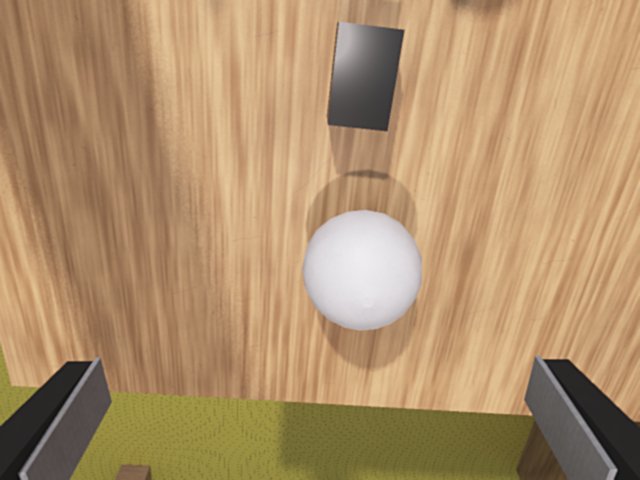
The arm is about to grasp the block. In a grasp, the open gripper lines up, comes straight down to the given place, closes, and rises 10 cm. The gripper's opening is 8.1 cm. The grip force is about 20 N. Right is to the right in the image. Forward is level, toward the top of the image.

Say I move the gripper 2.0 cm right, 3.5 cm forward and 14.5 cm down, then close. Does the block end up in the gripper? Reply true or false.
true

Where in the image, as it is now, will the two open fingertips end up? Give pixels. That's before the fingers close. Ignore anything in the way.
(272, 91) and (452, 91)

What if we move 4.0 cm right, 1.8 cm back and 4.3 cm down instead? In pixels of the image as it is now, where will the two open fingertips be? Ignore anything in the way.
(316, 322) and (590, 321)

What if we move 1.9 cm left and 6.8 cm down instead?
(134, 233) and (382, 232)
